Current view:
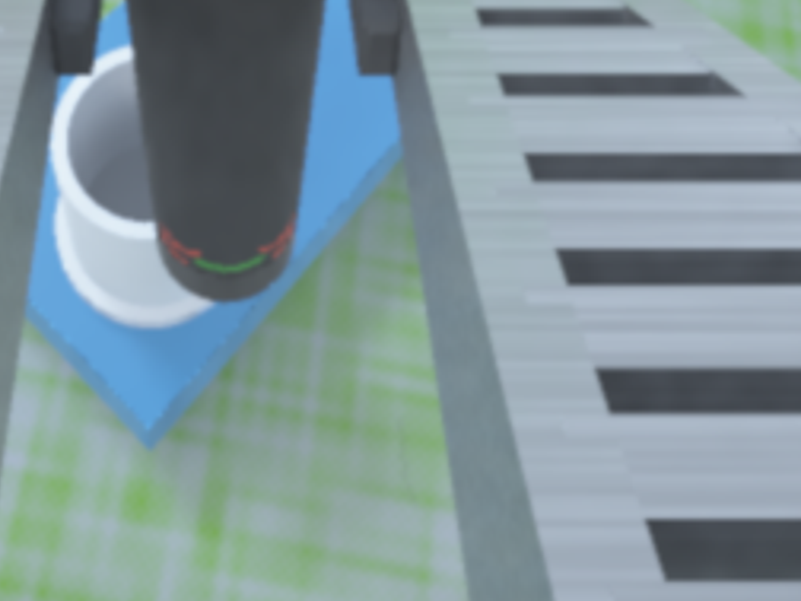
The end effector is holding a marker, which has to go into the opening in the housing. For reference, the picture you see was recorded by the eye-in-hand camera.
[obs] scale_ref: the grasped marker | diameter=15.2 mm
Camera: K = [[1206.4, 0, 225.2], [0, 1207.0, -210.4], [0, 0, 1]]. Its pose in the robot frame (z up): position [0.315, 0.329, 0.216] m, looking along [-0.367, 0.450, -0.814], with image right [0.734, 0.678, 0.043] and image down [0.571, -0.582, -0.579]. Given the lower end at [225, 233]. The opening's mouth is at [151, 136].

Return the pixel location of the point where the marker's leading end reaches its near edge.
[223, 295]

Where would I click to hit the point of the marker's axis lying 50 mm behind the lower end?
[225, 8]

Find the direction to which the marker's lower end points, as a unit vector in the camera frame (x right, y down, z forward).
[0.00, 0.63, 0.78]

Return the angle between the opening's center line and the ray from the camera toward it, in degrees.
19 deg

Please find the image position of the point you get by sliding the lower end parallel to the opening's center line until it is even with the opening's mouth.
[219, 272]

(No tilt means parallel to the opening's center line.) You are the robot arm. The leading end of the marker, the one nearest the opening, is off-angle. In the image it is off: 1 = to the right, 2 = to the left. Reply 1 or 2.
1

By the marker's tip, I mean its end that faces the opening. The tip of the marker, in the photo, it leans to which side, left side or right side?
right

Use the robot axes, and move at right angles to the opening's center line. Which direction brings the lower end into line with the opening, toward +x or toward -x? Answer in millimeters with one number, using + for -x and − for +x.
17.7

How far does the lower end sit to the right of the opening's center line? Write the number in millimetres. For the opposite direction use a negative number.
9.3

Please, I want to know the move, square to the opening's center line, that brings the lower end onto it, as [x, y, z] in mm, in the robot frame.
[-17.7, 6.2, 0.0]

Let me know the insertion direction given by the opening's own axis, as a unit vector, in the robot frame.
[0.00, 0.00, -1.00]

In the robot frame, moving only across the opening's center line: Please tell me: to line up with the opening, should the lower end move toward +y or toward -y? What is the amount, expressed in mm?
+y, 6.2 mm

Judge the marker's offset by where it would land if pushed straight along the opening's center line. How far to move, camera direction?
16.2 mm away from the camera.

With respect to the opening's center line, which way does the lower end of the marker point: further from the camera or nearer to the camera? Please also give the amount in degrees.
nearer, 4 deg

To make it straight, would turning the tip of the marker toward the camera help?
No
